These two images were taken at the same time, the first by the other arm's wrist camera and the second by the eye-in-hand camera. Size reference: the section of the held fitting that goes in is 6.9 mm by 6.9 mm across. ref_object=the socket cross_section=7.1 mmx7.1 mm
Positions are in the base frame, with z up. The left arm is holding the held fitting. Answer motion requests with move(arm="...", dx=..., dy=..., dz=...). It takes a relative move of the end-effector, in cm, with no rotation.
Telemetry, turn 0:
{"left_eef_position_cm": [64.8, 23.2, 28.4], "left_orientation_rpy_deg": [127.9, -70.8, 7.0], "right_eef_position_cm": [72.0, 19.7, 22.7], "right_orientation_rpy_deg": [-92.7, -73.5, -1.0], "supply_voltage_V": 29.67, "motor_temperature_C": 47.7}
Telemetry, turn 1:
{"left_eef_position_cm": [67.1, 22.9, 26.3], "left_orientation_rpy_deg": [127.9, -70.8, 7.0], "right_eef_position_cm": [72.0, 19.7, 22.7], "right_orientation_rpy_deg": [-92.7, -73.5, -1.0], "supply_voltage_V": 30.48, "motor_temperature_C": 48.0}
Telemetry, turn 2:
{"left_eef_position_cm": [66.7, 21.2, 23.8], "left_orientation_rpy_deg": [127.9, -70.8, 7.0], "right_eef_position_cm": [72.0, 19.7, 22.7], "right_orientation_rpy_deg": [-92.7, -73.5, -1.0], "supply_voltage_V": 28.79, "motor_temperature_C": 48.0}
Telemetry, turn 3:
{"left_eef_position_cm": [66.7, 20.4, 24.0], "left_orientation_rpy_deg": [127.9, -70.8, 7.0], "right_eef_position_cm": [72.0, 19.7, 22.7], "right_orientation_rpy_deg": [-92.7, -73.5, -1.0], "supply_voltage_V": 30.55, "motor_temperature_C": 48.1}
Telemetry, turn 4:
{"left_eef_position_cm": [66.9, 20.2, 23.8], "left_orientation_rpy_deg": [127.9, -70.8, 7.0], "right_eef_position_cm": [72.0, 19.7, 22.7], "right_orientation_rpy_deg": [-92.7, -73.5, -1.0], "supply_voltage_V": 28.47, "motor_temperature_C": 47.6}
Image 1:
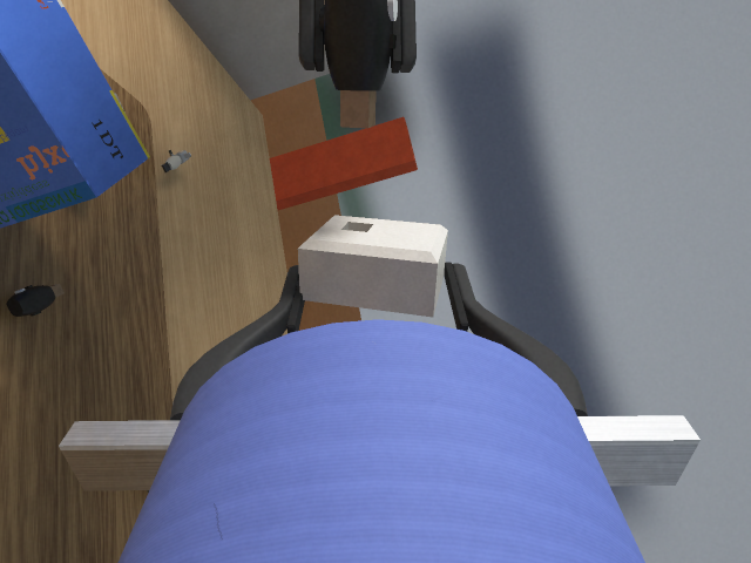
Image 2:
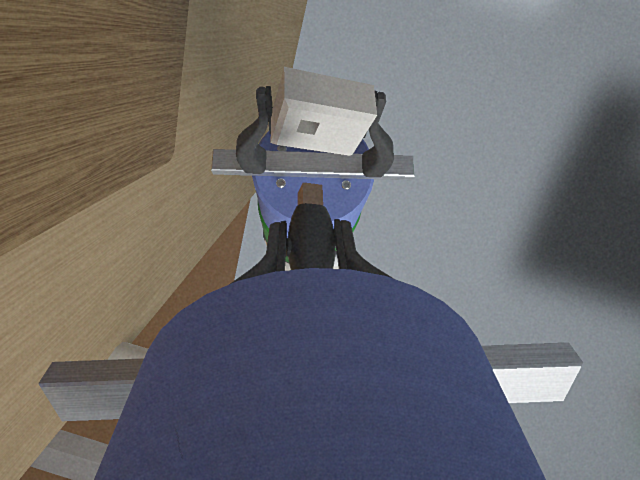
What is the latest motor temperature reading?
47.6 C
